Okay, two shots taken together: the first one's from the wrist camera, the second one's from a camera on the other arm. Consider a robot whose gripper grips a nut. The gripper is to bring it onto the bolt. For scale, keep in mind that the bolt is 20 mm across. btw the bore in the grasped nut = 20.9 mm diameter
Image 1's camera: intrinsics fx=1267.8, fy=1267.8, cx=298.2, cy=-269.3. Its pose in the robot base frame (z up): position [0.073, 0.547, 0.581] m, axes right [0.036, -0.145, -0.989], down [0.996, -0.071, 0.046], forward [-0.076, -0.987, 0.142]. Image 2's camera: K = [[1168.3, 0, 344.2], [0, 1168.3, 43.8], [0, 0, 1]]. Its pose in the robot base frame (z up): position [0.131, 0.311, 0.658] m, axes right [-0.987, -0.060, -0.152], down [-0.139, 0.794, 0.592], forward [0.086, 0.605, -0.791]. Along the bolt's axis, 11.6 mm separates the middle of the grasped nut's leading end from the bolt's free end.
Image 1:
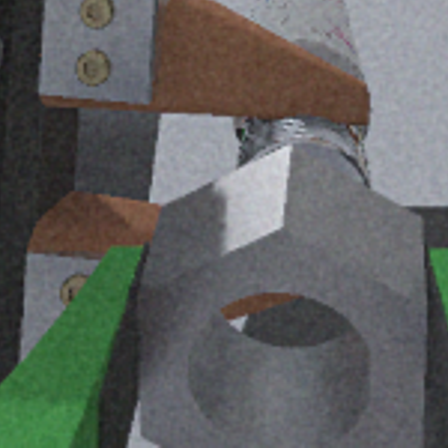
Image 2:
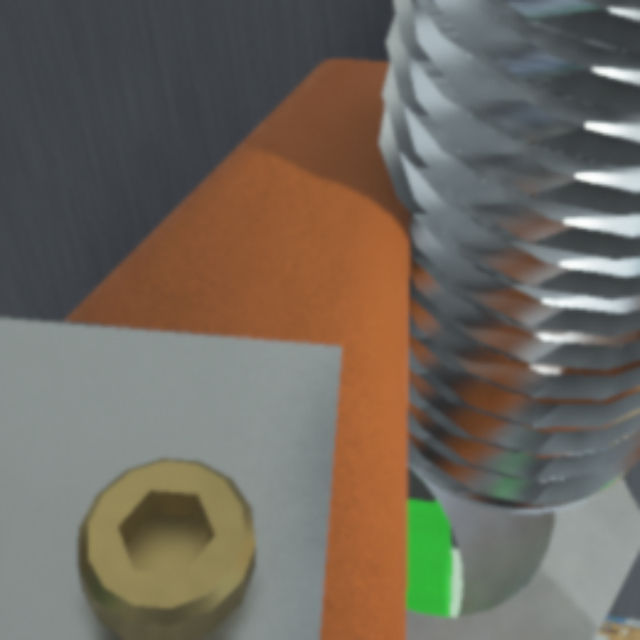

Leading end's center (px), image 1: (290, 275)
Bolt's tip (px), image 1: (303, 211)
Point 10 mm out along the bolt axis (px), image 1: (303, 235)
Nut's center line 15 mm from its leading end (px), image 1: (281, 361)
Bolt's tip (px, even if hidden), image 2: (508, 373)
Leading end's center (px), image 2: (425, 464)
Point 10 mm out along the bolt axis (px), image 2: (489, 441)
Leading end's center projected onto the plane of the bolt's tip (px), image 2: (440, 386)
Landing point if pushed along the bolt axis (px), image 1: (290, 245)
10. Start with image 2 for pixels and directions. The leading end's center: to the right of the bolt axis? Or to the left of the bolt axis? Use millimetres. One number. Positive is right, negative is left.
-4.1
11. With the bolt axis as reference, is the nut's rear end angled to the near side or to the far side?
Near side
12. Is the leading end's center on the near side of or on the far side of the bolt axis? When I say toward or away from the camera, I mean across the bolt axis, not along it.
Near side
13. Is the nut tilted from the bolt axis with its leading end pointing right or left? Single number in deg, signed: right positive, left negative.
17
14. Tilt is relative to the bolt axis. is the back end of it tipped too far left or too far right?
left
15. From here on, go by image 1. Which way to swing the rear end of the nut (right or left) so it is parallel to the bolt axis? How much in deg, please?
Right, 3°
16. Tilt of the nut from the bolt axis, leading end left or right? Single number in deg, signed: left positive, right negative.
-3
